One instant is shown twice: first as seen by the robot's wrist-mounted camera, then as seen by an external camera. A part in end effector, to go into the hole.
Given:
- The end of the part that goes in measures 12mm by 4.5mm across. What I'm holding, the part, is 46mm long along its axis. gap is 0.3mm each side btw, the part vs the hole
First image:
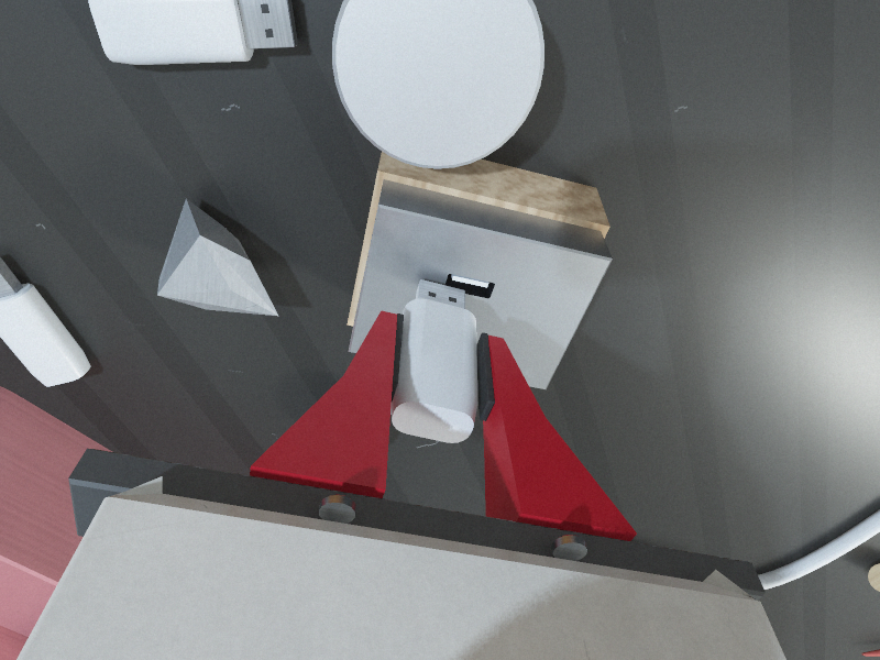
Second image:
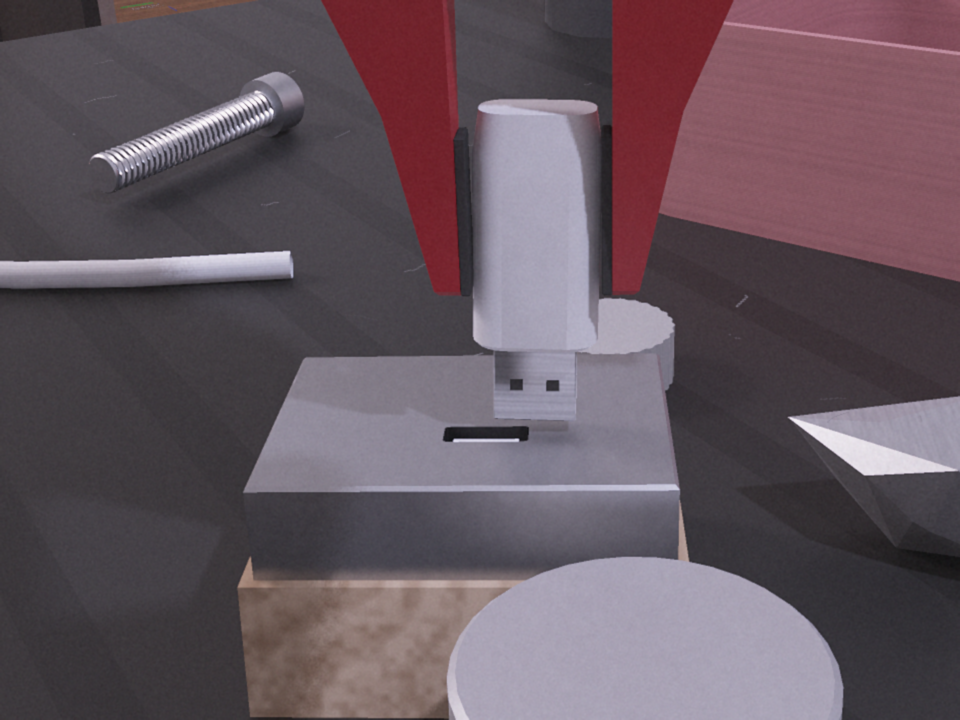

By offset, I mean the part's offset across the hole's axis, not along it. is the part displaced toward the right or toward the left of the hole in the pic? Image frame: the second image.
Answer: toward the right
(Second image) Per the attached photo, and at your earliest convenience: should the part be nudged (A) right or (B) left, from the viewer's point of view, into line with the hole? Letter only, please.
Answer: B
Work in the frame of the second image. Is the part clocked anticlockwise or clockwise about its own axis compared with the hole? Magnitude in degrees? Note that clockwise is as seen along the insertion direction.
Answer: Clockwise, 1°
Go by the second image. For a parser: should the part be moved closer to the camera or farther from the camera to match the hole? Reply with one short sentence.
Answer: It should be moved closer to the camera.
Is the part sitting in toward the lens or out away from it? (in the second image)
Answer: out
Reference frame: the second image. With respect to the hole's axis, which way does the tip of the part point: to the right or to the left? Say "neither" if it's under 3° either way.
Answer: neither
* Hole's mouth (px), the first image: (469, 286)
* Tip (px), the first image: (440, 291)
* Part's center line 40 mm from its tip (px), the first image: (434, 401)
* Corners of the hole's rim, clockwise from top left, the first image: (448, 273), (495, 283), (489, 298), (443, 289)
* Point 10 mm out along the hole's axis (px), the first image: (470, 309)
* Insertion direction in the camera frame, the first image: [0.00, -0.62, 0.78]
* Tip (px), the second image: (535, 414)
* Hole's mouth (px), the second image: (486, 433)
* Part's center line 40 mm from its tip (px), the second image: (537, 149)
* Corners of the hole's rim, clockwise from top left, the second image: (445, 426), (529, 426), (528, 441), (442, 441)
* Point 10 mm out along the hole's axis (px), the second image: (483, 371)
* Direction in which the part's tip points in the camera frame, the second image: [0.01, 0.92, 0.39]
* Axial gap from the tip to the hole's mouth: 2.2 mm
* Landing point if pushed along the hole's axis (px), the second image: (535, 427)
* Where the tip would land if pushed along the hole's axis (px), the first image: (440, 286)
